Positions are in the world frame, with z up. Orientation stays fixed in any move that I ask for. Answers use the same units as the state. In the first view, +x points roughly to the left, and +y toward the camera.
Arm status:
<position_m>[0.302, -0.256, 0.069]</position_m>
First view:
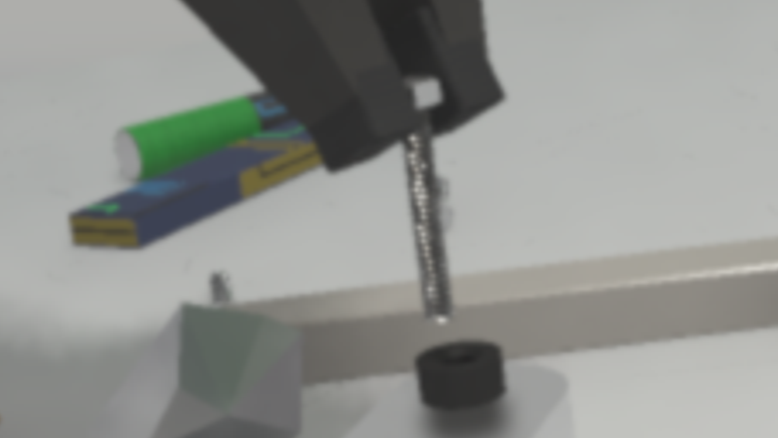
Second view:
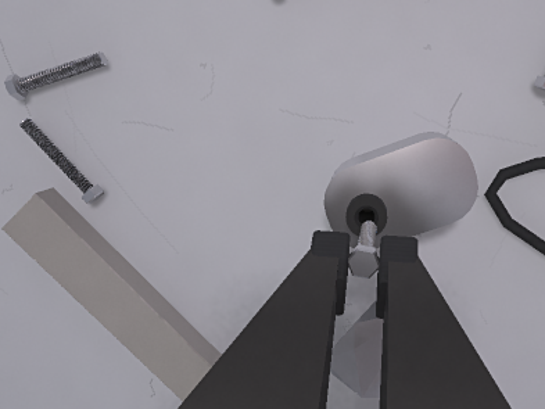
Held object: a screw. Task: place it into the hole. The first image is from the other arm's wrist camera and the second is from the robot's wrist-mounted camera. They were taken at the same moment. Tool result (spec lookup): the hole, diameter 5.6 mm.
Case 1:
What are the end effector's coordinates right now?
[0.302, -0.256, 0.069]
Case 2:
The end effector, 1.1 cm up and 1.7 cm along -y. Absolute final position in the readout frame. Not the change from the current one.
[0.302, -0.273, 0.080]
